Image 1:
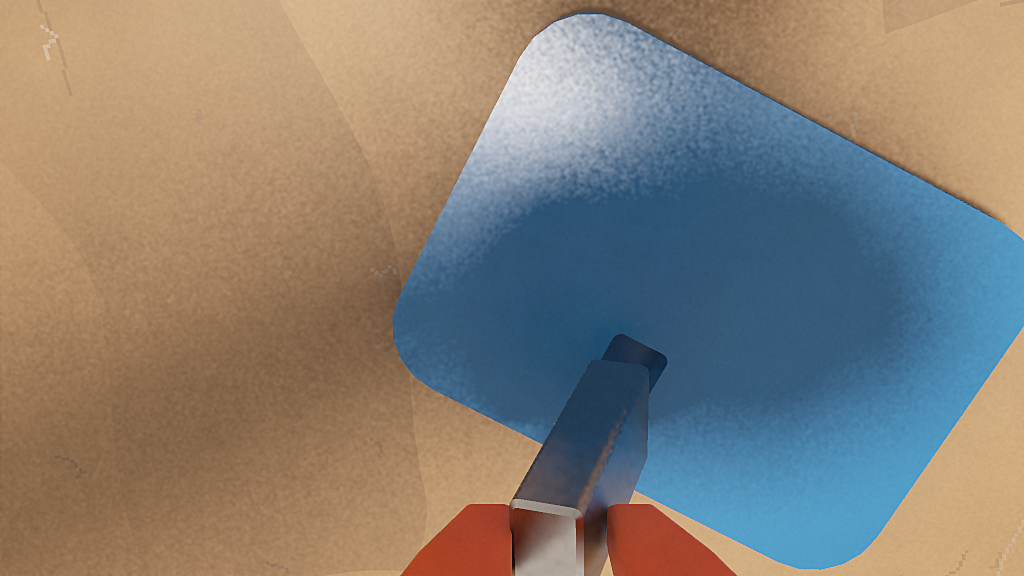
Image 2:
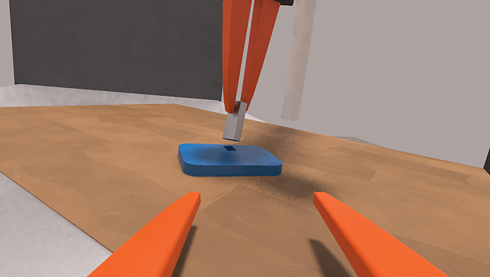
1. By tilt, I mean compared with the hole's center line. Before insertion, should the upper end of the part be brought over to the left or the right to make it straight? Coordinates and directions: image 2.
left

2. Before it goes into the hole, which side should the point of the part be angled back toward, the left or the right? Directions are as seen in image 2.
It should be angled back toward the right.

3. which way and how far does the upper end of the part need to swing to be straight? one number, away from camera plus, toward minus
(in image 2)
-16°
